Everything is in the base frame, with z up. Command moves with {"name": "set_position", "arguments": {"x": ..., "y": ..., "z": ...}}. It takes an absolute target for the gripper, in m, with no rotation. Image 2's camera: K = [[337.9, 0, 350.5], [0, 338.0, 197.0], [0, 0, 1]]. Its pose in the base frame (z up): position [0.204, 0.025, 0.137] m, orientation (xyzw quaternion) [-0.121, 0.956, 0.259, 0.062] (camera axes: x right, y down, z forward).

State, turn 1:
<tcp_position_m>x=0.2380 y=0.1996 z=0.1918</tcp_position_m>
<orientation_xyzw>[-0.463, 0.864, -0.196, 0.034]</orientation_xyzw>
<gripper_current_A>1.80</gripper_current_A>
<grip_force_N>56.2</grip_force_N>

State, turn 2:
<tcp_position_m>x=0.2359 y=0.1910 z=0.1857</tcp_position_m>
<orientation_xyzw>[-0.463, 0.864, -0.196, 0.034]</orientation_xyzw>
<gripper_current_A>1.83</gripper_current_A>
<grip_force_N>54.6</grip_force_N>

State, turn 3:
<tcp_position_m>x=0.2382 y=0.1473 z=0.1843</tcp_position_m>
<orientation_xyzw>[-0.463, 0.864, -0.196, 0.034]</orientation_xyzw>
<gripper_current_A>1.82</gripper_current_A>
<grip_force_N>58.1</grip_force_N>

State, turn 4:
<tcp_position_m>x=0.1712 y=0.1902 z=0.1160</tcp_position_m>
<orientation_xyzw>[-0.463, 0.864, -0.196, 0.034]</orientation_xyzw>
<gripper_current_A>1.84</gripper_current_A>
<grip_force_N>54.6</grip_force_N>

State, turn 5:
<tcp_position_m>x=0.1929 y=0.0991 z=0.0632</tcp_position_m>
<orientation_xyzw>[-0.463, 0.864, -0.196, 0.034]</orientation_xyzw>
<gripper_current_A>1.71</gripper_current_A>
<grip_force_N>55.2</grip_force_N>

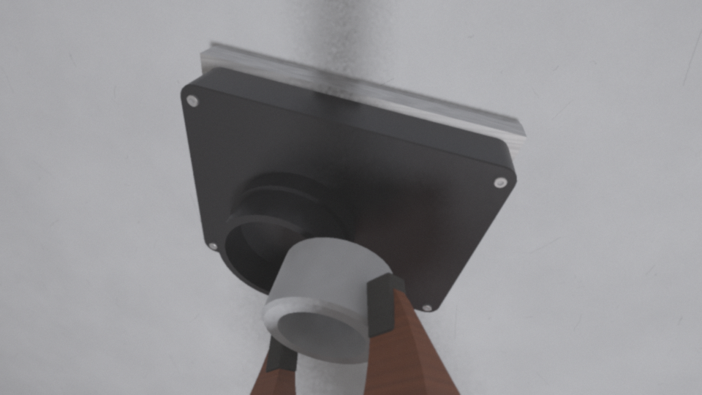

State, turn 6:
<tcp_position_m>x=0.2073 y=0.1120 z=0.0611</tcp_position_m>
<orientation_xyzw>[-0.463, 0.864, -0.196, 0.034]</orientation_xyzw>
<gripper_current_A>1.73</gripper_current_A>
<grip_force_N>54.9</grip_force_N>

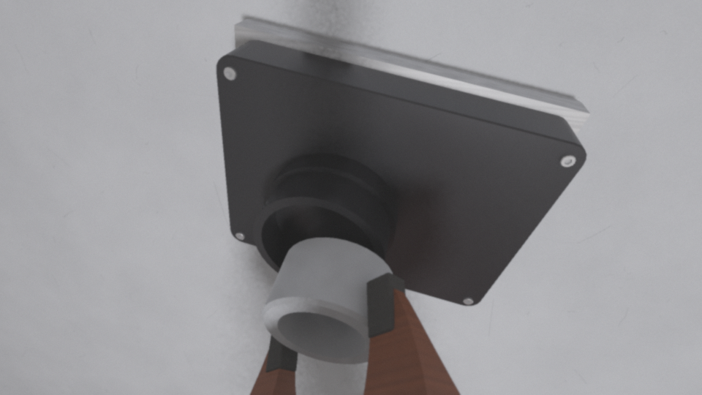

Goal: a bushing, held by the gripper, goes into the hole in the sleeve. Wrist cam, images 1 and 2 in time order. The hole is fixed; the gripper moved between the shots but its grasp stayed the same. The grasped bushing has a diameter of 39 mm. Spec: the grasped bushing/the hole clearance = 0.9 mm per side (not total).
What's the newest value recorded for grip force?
54.9 N
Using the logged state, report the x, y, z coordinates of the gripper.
x=0.2073 y=0.1120 z=0.0611
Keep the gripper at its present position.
{"name": "set_position", "arguments": {"x": 0.2073, "y": 0.1120, "z": 0.0611}}
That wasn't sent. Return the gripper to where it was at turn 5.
{"name": "set_position", "arguments": {"x": 0.1929, "y": 0.0991, "z": 0.0632}}
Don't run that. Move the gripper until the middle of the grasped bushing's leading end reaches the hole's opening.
{"name": "set_position", "arguments": {"x": 0.2166, "y": 0.1054, "z": 0.0596}}
